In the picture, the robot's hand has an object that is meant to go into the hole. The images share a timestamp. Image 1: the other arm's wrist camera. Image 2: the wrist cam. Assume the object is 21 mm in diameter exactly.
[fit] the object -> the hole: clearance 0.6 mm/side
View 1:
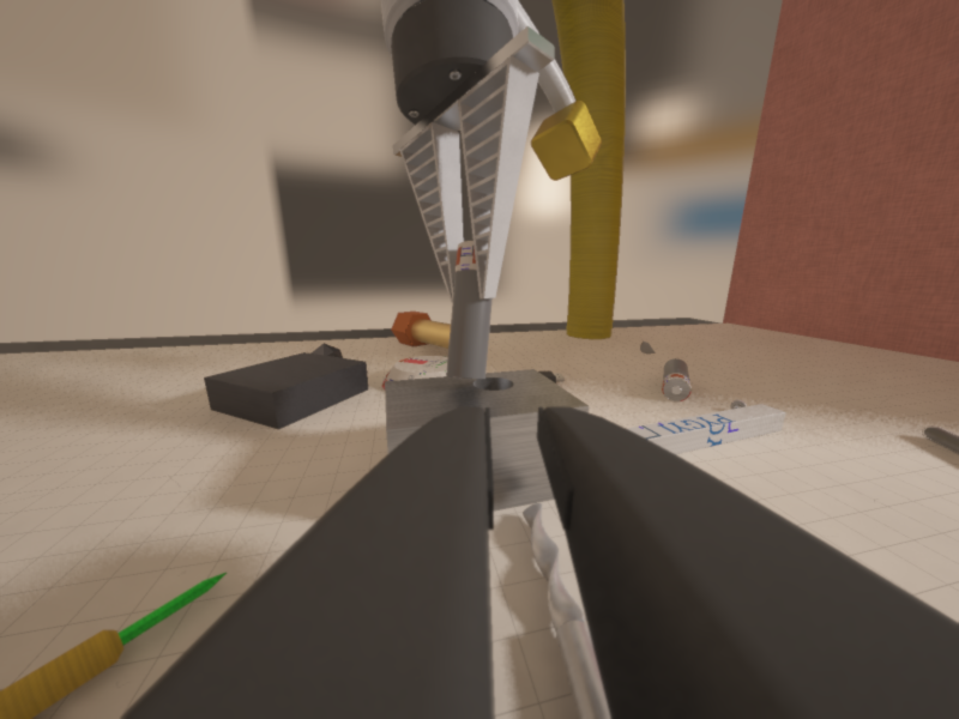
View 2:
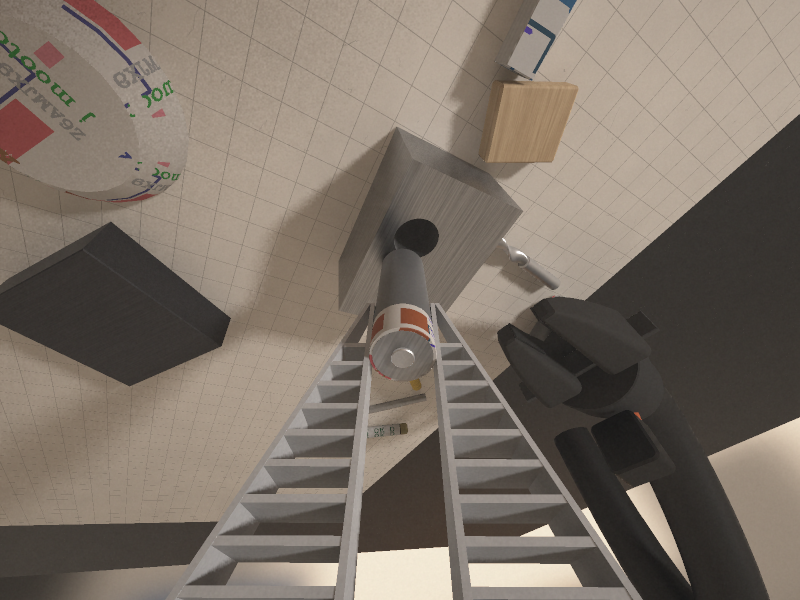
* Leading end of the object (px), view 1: (465, 377)
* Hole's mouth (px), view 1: (493, 383)
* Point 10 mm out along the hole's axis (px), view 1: (493, 365)
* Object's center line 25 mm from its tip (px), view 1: (469, 331)
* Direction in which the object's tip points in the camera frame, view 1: [-0.09, 1.00, -0.02]
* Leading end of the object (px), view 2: (402, 268)
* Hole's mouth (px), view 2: (416, 239)
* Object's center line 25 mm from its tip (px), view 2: (402, 290)
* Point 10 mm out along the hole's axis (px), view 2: (420, 250)
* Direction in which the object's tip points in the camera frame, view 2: [0.01, -0.47, 0.88]
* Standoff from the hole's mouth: 4.4 mm
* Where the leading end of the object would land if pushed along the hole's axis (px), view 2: (401, 263)
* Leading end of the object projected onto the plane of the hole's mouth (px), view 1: (465, 385)
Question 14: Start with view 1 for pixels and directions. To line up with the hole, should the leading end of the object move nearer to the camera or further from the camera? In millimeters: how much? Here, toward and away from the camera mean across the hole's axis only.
Further, 3.5 mm
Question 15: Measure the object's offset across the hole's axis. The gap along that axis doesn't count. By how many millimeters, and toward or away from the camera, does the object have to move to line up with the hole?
3.5 mm away from the camera.
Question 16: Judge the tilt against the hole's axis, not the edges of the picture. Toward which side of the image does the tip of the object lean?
Left
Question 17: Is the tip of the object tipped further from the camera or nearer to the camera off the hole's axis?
Nearer
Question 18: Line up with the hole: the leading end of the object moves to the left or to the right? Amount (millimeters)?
Right, 15.0 mm
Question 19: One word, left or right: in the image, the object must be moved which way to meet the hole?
right
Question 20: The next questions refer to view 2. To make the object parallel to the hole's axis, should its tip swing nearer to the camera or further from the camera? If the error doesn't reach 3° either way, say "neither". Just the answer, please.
Nearer
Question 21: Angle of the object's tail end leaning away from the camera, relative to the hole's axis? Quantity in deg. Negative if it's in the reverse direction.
-16
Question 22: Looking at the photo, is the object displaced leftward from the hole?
Yes
